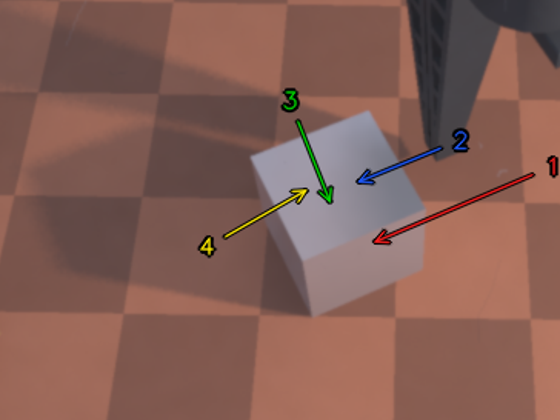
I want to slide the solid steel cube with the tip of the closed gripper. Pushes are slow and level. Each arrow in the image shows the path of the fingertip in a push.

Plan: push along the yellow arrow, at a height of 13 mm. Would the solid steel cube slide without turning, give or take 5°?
No.
